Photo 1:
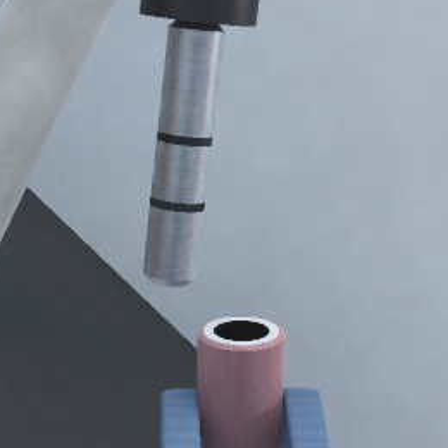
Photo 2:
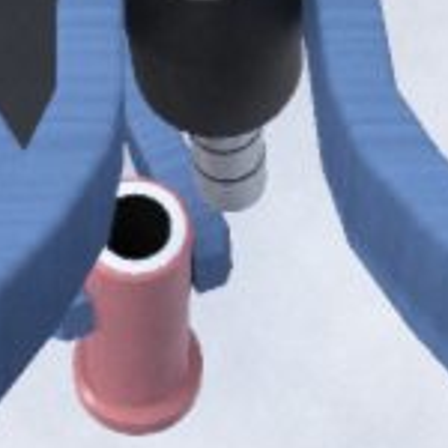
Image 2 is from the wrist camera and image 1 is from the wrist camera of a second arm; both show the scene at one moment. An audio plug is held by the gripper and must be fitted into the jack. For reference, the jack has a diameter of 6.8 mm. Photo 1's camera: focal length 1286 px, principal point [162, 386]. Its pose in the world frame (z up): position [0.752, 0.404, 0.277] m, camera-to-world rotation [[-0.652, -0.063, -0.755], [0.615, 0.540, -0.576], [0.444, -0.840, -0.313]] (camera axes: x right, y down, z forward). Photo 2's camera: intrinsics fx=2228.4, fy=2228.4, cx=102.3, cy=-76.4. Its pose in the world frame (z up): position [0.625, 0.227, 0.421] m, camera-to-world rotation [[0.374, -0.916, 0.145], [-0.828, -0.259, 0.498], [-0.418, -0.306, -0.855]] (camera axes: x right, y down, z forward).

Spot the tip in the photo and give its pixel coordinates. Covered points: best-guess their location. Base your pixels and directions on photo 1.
[168, 282]

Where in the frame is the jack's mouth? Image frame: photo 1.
[241, 330]

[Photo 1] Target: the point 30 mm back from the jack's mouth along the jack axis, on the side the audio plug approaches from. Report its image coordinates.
[246, 76]

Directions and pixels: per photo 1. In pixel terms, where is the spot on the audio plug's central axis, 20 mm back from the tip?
[187, 111]

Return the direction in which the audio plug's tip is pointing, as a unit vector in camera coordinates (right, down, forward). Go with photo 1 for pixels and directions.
[-0.11, 0.95, 0.31]

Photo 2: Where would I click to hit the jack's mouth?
[135, 227]

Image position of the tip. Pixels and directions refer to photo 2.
[231, 181]

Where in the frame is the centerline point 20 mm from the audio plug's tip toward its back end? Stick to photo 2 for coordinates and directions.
[222, 103]

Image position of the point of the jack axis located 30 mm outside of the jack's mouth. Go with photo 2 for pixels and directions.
[132, 61]

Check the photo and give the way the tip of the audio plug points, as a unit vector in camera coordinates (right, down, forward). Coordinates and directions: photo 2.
[0.09, 0.42, 0.90]

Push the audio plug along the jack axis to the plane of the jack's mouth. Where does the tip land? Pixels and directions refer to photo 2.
[229, 209]

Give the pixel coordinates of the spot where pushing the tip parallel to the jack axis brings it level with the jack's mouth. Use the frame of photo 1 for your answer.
[168, 326]

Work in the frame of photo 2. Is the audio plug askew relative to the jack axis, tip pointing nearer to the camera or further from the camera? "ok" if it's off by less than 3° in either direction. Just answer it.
Further

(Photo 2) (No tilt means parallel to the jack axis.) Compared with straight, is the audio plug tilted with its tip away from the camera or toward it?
It's tilted with its tip away from the camera.

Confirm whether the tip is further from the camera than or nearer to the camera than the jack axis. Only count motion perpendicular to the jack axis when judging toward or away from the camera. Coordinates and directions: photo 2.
Further

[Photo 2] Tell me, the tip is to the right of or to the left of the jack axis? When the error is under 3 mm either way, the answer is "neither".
Right

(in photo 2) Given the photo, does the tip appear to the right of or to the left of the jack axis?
Right

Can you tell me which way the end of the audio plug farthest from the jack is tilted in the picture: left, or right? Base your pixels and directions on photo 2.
Left
